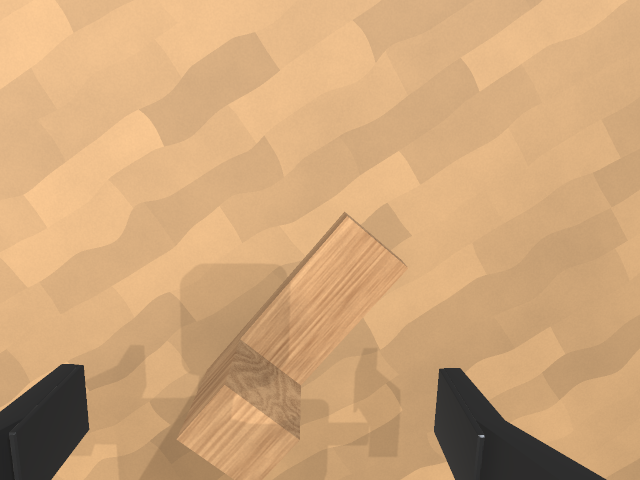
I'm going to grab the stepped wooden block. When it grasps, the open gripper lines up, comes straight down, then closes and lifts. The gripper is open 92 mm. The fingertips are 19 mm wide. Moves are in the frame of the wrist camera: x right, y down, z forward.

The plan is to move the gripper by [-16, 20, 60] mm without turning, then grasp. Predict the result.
It's held firmly, and lifts cleanly.

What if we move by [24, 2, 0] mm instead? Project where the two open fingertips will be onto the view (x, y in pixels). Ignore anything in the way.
[177, 404] and [524, 407]

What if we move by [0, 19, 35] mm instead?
[139, 417] and [410, 419]

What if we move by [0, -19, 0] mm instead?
[87, 324] and [436, 328]

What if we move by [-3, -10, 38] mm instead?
[134, 331] and [400, 334]

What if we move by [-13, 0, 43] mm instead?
[111, 356] and [370, 358]

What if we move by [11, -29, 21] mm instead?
[157, 280] and [453, 284]
